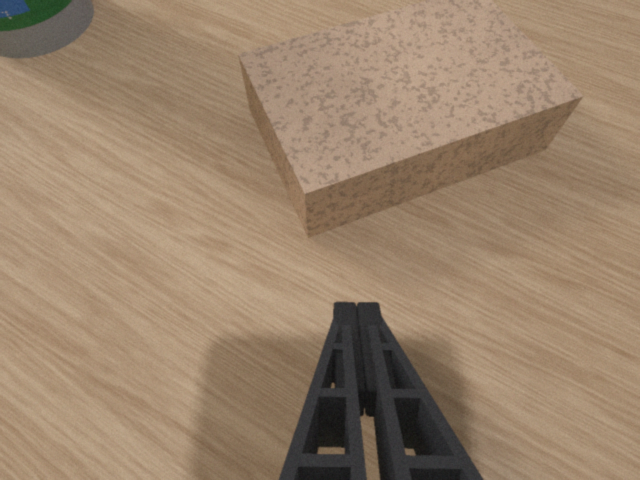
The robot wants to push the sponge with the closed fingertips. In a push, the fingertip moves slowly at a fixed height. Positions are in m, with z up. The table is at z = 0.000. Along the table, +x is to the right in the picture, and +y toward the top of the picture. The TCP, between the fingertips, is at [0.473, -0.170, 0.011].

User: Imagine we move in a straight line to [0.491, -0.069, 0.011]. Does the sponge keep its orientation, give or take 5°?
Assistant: No.

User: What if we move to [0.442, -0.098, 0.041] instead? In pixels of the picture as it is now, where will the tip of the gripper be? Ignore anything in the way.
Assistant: [261, 81]

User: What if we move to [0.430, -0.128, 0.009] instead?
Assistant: [236, 207]

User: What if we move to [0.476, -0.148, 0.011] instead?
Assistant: [361, 253]

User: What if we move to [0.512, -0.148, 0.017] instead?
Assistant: [469, 246]
